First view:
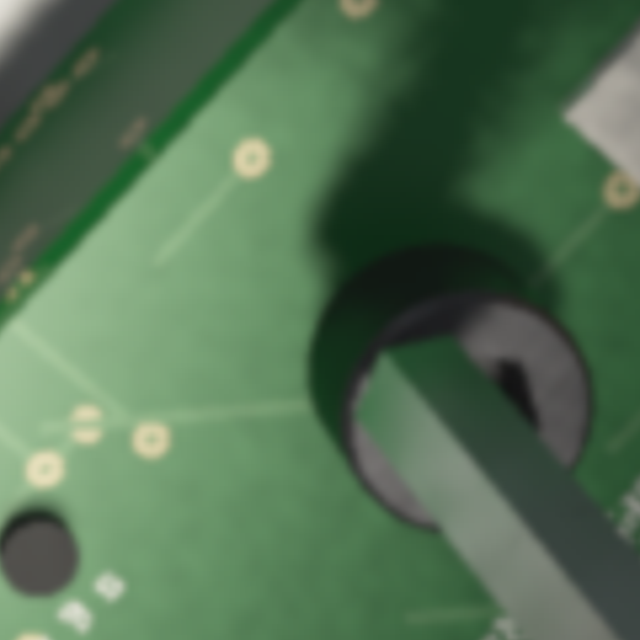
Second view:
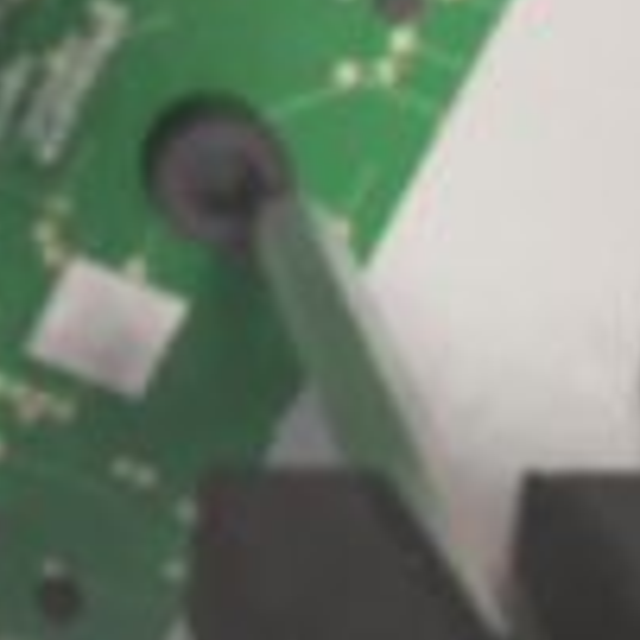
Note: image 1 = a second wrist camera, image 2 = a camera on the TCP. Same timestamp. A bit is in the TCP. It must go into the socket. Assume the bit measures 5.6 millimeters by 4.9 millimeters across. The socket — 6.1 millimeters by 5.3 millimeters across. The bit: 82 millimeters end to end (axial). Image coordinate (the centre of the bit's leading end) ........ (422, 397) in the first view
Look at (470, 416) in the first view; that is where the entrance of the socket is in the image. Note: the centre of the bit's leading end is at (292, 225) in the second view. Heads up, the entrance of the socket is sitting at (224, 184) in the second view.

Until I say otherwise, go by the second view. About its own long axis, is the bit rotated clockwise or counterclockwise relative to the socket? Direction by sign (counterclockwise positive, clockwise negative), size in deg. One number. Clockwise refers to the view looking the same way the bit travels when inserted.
+22
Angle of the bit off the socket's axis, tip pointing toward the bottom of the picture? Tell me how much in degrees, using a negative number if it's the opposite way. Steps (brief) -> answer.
Tip at (292, 225)
50 mm back along its center line: (402, 473)
If it were straight, that would be at (468, 498)
The difference has a component of 22.0 px toward the top of the picture
At about 16.98 px/mm, that's 22.0 / 16.98 = 1.3 mm
Its tail end leans asin(1.3 / 50) = 1° that way, so its tip points toward the bottom of the picture
Answer: +1
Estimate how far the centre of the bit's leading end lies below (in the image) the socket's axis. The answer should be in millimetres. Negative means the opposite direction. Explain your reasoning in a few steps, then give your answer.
Tip at (292, 225), socket at (224, 184)
Gap along the axis ≈ 5.6 mm
Pushed straight in, it lands at (277, 203)
Its miss has a component of 17.6 px toward the bottom of the picture
Scale that way ≈ 12.93 px/mm
Offset = 17.6 / 12.93 = 1.4 mm
Answer: +1.4
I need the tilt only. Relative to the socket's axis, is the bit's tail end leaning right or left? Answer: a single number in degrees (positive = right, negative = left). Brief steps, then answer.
Tip at (292, 225)
50 mm back along its center line: (402, 473)
If it were straight, that would be at (468, 498)
The difference has a component of 68.1 px left
At about 18.64 px/mm, that's 68.1 / 18.64 = 3.7 mm
Its tail end leans asin(3.7 / 50) = 4° that way, so its tip points right
Answer: -4
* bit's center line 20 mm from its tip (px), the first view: (576, 587)
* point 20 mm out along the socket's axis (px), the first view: (593, 578)
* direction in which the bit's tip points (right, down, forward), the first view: [-0.10, -0.40, 0.91]
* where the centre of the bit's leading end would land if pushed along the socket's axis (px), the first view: (392, 357)
